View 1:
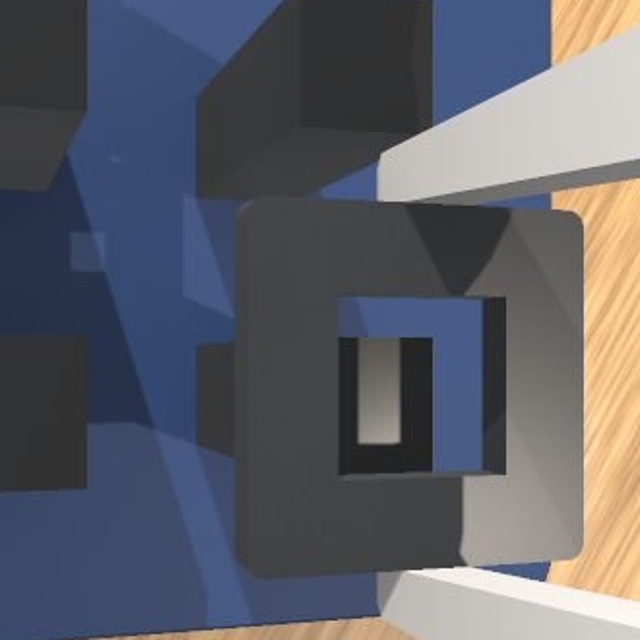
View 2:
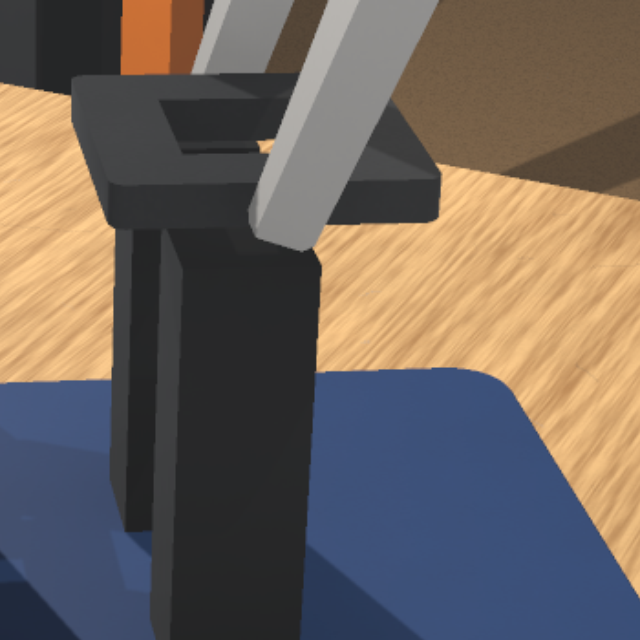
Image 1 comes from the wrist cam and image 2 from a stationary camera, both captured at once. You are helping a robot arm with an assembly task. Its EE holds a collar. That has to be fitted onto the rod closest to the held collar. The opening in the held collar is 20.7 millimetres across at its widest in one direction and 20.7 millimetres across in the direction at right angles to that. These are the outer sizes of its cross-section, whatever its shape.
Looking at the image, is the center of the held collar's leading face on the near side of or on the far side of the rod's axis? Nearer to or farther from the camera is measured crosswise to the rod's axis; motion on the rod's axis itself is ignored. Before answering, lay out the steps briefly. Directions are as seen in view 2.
View 2: leading end at (248, 168), rod at (240, 241)
View 1: leading end at (403, 385), rod at (367, 408)
Let g be the gap along the axis, d the offset away from view 2's camera, and s the offset to the right in view 2
s ≈ 0.5 mm
In view 2 it looks 9.4 mm out along the axis: 0.93 g + 0.37 d = 9.4
In view 1 it looks -3.2 mm across the axis (down is positive): -1.0 d + 0.07 s = -3.2
Solving: g = 8.8 mm, d = 3.2 mm
Answer: far side
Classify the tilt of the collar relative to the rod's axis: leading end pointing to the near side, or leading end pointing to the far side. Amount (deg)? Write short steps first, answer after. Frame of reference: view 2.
If it were straight, the collar would be seen about 70° from end-on
It's seen about 70° from end-on
Its back end leans 70 - 70 = 0°
Answer: 0°
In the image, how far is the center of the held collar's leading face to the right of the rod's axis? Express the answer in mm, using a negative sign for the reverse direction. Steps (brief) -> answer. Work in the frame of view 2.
Leading end at (248, 168), rod at (240, 241)
Gap along the axis ≈ 8.9 mm
Pushed straight on, it lands at (245, 232)
Its miss has a component of 4.2 px right
Scale that way ≈ 7.71 px/mm
Offset = 4.2 / 7.71 = 0.5 mm
Answer: 0.5
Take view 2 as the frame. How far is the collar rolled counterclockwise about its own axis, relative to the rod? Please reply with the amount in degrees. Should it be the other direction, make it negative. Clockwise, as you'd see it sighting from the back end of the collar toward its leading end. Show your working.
Across its leading end, its midline runs from (88, 171) to (404, 165)
Matched to the rod, that would run from (88, 171) to (404, 165)
So it's rolled about 0°
Answer: 0
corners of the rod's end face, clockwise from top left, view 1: (299, 336), (432, 337), (432, 476), (299, 481)
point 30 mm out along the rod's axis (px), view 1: (478, 420)
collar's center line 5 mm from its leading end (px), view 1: (421, 386)
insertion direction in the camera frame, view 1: [-0.30, 0.00, 0.95]
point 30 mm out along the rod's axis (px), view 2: (250, 16)
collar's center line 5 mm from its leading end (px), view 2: (249, 131)
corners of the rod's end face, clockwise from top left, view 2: (161, 217), (295, 214), (322, 265), (182, 269)
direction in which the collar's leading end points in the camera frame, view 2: [-0.05, 0.90, 0.43]
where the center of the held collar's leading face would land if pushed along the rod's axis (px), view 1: (375, 383)
